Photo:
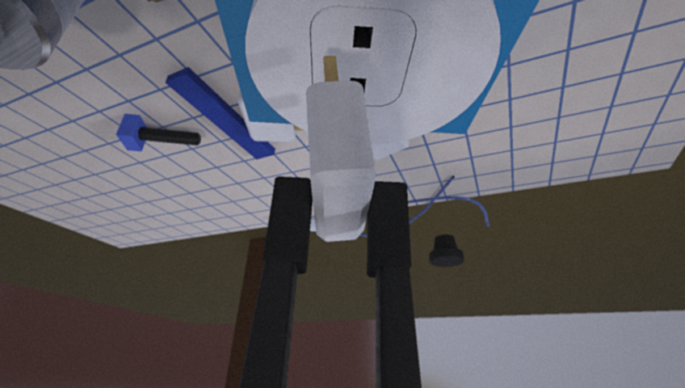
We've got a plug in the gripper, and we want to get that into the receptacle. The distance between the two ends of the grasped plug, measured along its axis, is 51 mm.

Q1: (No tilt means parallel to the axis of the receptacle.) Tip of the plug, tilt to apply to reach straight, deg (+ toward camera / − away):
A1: -2°
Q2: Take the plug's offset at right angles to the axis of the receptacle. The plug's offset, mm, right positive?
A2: -10 mm
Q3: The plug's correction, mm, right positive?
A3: 10 mm
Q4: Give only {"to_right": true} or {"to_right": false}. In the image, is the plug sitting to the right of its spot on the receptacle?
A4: {"to_right": false}
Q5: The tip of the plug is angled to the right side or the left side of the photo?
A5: It is angled to the left side.
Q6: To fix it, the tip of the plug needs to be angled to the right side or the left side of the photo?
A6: It needs to be angled to the right side.
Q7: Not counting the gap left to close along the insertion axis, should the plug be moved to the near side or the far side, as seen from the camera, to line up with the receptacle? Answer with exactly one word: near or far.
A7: near
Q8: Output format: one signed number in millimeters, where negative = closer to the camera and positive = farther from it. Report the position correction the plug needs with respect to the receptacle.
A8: -4
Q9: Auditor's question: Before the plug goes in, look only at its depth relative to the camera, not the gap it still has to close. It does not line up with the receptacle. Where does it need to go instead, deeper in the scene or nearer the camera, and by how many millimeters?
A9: Nearer the camera, 4 mm
